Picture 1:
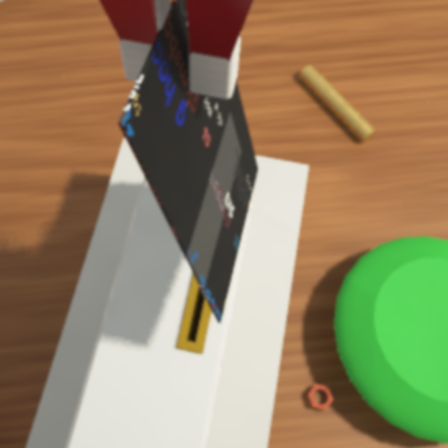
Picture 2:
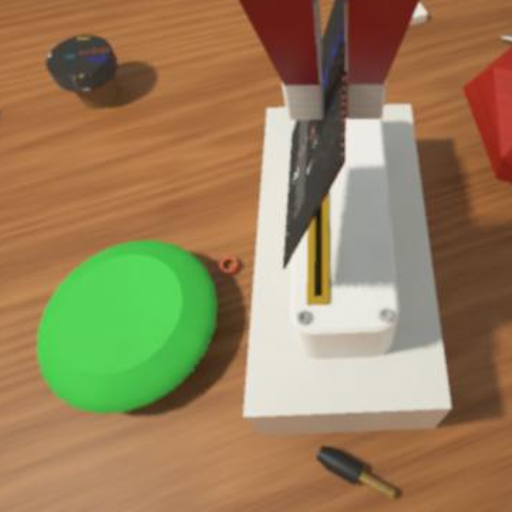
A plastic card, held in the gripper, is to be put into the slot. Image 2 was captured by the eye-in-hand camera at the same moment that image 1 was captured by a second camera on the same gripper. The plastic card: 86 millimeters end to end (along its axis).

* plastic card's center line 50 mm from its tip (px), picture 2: (314, 132)
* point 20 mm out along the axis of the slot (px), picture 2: (315, 206)

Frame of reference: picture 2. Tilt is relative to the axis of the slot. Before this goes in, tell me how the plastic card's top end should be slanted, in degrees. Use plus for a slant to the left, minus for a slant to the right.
+13.0°

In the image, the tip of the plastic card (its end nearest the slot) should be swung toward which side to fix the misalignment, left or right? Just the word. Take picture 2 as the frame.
right
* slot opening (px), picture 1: (208, 259)

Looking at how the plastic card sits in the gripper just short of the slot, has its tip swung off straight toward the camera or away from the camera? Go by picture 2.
Its tip has swung 11.3° away from the camera.

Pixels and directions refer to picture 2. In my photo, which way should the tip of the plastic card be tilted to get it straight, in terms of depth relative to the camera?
Toward the camera
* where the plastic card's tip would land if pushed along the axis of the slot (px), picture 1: (236, 265)
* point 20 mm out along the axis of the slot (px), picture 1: (208, 241)
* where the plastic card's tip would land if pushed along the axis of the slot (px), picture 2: (295, 232)

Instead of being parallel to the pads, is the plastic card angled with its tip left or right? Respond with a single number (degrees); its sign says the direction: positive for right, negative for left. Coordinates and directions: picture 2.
-14.7
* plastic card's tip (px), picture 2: (288, 197)

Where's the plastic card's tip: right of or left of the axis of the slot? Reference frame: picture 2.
left

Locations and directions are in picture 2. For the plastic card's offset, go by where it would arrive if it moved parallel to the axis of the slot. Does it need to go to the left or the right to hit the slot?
right
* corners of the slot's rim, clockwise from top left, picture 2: (315, 175), (322, 175), (322, 295), (314, 296)
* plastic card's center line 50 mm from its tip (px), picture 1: (204, 135)

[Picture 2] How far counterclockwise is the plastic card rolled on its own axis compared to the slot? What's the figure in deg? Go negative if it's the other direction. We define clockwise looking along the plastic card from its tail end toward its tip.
-1.3
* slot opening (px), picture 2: (318, 231)
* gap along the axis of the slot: 27 mm
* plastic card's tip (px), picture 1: (240, 240)
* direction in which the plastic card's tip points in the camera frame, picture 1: [0.22, 0.63, 0.75]

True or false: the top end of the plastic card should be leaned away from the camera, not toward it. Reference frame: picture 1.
False

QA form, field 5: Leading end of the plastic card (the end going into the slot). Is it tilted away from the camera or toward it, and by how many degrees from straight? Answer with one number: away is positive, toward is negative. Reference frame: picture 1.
-10.9°
